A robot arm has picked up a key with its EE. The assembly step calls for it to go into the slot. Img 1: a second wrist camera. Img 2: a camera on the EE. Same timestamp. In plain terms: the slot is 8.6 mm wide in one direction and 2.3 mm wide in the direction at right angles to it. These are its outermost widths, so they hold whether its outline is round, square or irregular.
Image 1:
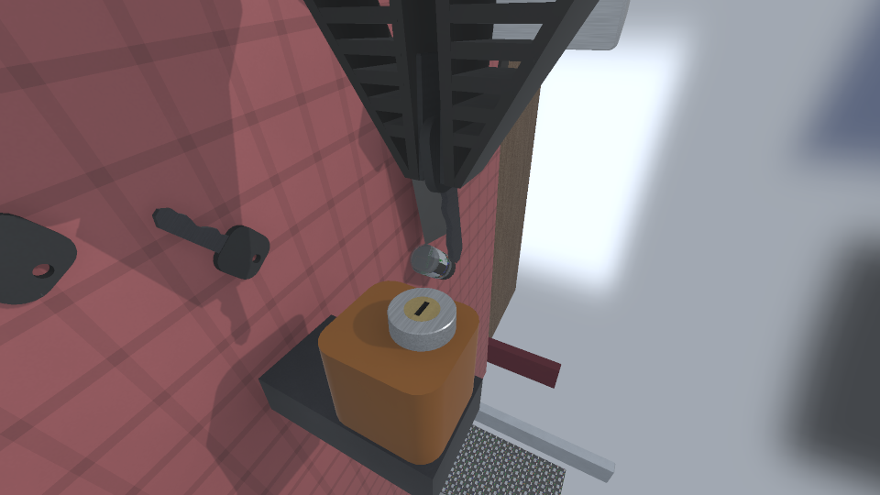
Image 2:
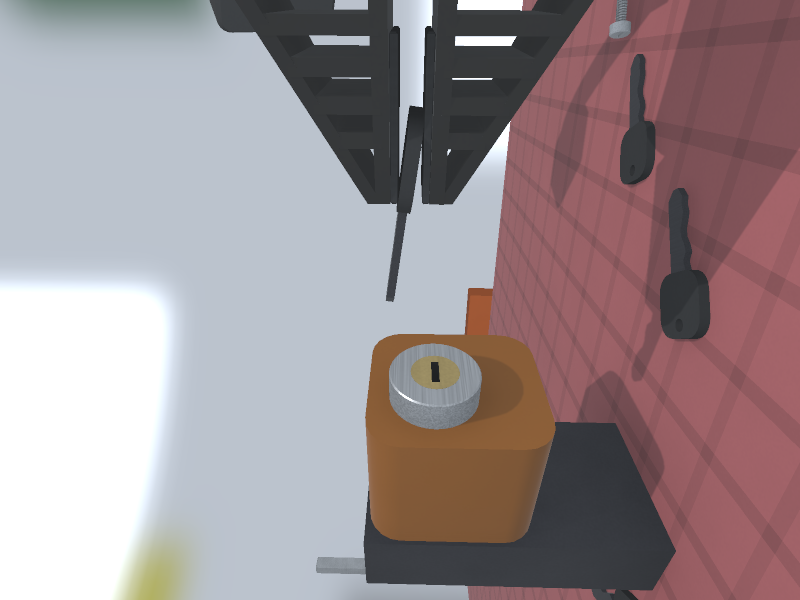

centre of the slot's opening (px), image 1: (422, 308)
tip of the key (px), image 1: (455, 260)
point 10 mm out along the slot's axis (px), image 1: (421, 288)
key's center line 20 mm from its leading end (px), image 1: (449, 205)
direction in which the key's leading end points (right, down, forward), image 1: [0.12, 0.86, 0.50]
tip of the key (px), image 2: (389, 298)
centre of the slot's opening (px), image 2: (435, 371)
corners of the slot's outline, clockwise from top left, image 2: (430, 361), (438, 362), (439, 382), (431, 382)
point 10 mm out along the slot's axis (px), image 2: (436, 344)
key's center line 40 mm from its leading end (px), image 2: (412, 141)
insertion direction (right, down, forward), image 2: [0.00, 0.84, 0.55]
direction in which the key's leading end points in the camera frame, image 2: [-0.13, 0.83, 0.54]
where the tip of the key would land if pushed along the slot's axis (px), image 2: (390, 373)
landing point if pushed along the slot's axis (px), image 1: (453, 317)
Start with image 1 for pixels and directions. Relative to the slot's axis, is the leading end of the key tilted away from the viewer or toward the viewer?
toward
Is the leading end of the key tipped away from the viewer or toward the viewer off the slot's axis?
toward
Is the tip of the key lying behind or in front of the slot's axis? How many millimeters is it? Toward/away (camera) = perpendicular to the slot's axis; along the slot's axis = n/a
in front, 4.9 mm
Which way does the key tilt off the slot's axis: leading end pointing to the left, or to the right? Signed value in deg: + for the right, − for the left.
7
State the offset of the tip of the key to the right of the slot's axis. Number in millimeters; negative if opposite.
12.0
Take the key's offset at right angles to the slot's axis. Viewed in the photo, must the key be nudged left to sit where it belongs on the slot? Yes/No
Yes
